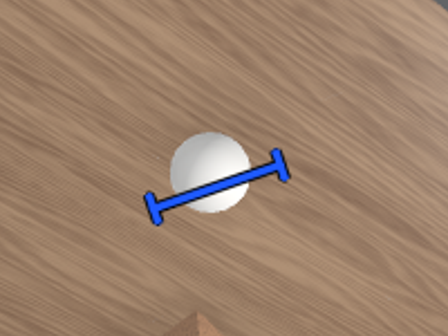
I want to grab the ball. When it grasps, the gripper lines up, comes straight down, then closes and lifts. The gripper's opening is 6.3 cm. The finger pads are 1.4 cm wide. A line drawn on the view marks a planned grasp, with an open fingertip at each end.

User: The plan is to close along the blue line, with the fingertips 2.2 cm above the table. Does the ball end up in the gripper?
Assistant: Yes.
